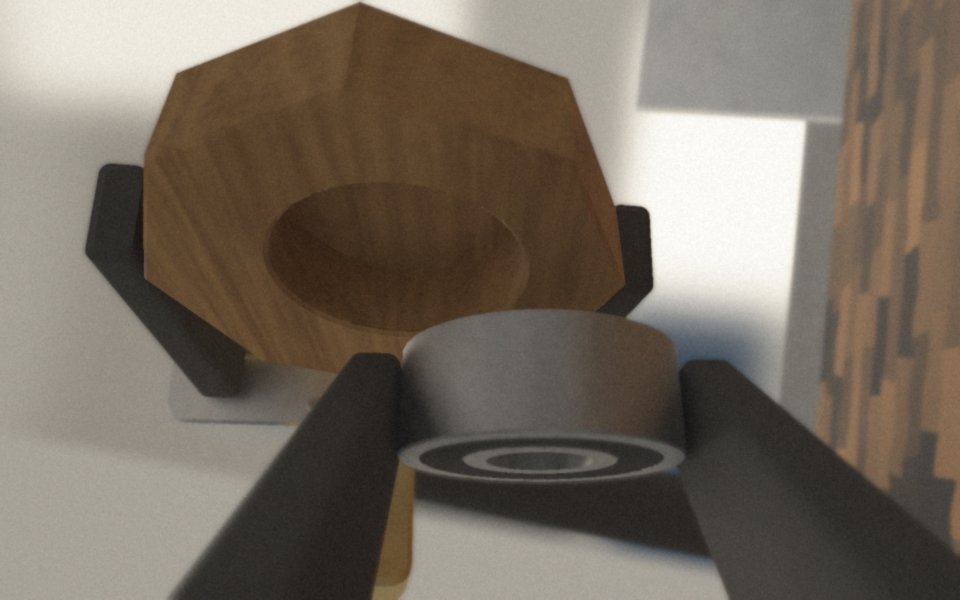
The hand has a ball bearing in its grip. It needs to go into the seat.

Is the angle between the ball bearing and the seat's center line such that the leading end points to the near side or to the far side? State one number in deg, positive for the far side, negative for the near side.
-10

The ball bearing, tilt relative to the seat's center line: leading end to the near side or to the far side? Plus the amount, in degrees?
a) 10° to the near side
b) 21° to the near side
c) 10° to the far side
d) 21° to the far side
a

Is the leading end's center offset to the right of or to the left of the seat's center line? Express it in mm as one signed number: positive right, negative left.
21

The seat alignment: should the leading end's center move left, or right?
Left
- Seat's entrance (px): (397, 272)
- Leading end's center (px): (537, 359)
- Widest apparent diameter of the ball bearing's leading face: 271 px
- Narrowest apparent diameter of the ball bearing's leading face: 85 px
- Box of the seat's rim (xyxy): [268, 186, 524, 334]
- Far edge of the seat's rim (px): (405, 335)
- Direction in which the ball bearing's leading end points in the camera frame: [0.01, -0.92, 0.39]
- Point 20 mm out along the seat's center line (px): (385, 393)
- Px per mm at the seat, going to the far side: 3.8
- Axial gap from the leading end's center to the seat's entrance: 14 mm
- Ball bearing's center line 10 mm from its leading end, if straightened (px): (539, 427)
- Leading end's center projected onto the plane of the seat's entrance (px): (534, 276)
